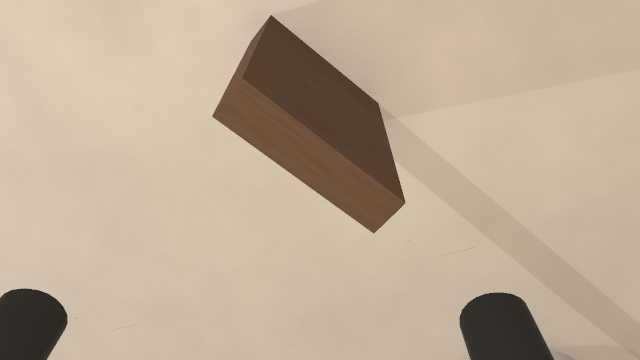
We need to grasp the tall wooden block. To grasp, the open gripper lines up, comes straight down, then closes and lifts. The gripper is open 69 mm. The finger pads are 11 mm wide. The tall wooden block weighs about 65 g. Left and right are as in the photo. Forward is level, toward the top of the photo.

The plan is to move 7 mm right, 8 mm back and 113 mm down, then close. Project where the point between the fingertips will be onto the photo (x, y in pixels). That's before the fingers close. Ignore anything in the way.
(314, 123)

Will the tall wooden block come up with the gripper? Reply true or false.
false

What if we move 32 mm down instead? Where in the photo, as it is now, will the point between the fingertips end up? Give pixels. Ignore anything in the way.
(277, 219)

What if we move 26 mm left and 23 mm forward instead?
(92, 199)

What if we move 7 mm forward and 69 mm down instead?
(286, 131)

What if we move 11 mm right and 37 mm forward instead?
(327, 117)

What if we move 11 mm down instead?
(269, 275)
